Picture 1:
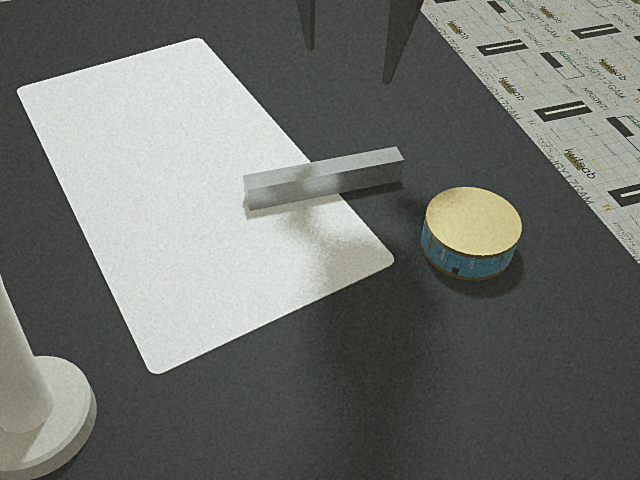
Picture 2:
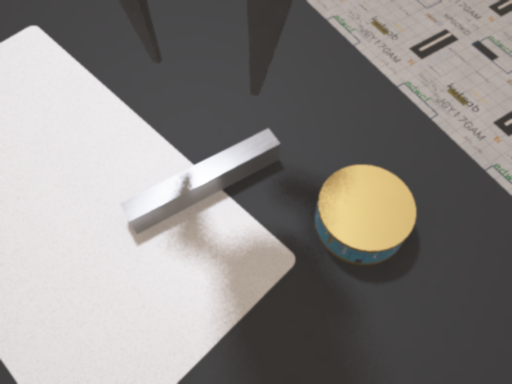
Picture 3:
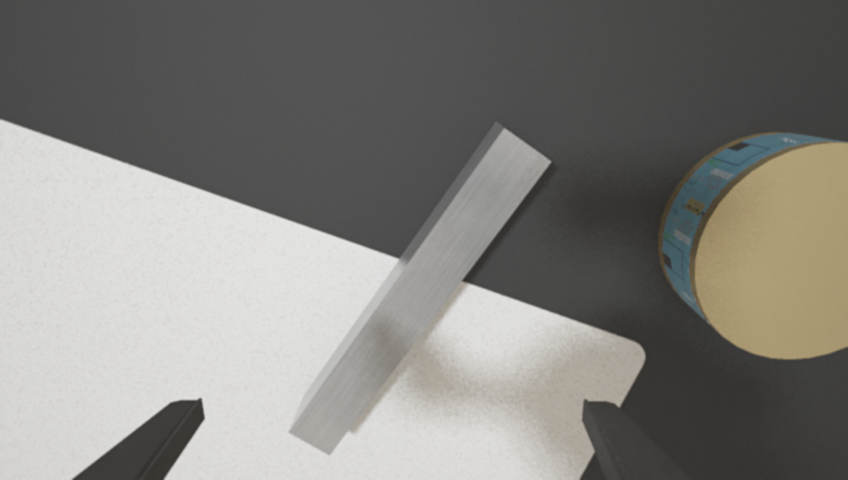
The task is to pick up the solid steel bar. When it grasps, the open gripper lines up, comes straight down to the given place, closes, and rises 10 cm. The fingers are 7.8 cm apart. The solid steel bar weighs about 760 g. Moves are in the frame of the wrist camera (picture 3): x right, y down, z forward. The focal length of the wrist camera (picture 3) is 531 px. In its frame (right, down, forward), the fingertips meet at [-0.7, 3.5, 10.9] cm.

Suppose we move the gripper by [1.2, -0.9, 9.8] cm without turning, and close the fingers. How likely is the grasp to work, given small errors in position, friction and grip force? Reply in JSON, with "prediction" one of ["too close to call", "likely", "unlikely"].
{"prediction": "unlikely"}
